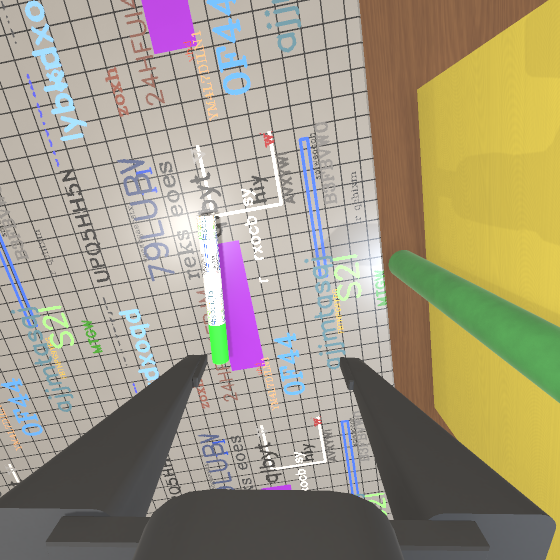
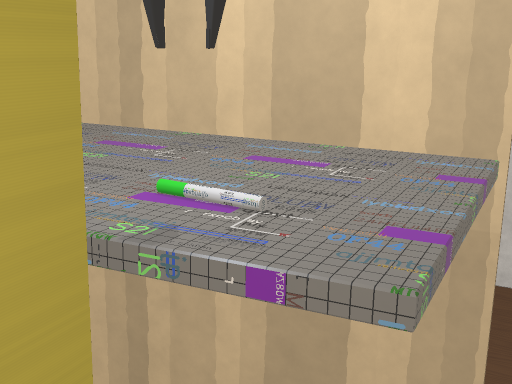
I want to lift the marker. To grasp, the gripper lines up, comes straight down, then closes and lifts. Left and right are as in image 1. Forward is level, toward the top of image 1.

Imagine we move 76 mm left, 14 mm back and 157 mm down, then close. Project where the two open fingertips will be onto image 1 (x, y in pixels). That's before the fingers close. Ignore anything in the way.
(160, 285) and (225, 287)

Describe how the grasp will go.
It's held firmly, and lifts cleanly.

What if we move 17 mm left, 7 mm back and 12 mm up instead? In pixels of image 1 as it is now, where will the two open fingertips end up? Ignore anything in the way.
(161, 388) and (303, 391)

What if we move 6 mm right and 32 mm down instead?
(230, 329) and (339, 331)
